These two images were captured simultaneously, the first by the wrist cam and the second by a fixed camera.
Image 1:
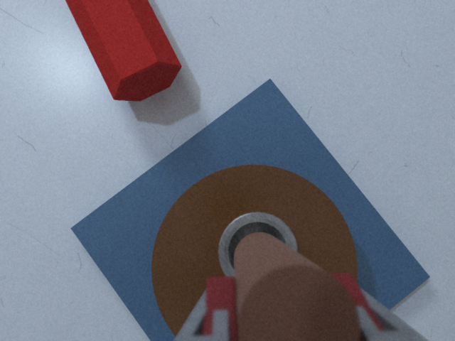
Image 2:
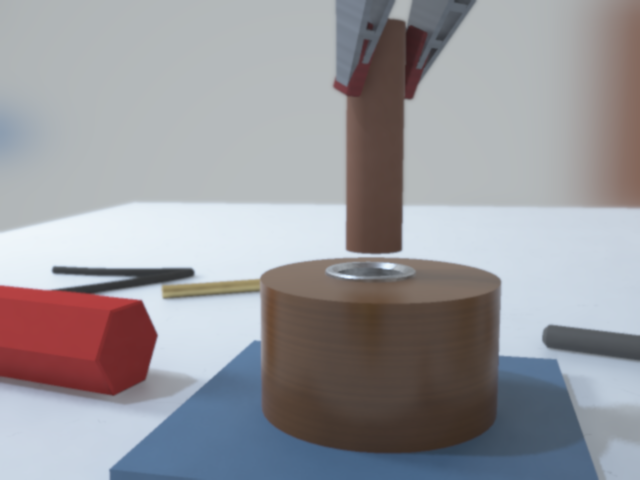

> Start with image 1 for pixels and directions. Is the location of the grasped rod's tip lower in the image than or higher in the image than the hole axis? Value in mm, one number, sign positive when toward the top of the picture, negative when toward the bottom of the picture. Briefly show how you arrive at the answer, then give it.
Tip at (260, 258), hole at (258, 252)
Gap along the axis ≈ 6.0 mm
Pushed straight in, it lands at (258, 256)
Its miss has a component of 3.9 px toward the bottom of the picture
Scale that way ≈ 3.02 px/mm
Offset = 3.9 / 3.02 = 1.3 mm
So: -1.3
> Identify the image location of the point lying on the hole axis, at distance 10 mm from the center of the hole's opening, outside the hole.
(260, 256)
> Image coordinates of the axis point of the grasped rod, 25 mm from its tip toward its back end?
(268, 273)
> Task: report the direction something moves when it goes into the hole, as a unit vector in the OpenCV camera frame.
[0.01, 0.10, 0.99]
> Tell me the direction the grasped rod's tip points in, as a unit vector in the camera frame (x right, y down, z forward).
[0.01, 0.10, 0.99]
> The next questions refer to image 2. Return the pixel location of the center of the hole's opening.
(370, 269)
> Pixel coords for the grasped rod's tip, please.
(373, 249)
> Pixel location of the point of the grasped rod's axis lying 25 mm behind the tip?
(374, 165)
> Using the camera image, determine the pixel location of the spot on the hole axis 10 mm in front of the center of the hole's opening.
(370, 236)
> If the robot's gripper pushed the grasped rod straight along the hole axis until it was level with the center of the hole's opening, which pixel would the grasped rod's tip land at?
(373, 269)
